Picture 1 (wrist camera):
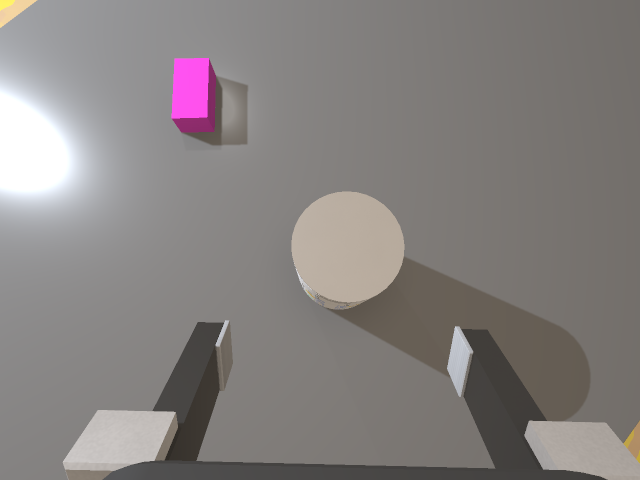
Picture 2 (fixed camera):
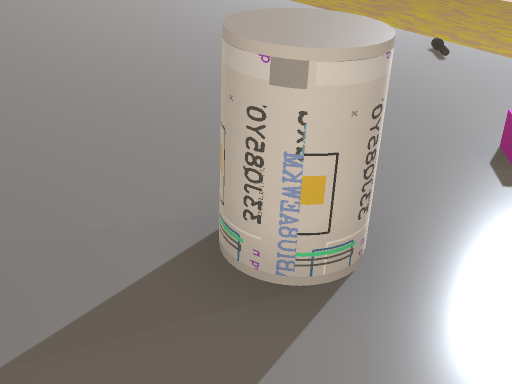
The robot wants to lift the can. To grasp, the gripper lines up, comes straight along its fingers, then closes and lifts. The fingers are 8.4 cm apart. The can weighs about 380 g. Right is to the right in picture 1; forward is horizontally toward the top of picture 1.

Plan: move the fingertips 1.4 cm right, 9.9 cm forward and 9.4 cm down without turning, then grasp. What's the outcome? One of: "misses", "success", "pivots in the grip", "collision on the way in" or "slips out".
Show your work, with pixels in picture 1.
Open fingertips: (288, 184) and (413, 188)
Their height above the table: 11.0 cm
Way in: clear.
The fingers overlap it by 0.6 cm from their tips.
They meet a corner or a slope.
That's too steep for friction to hold.
Answer: slips out
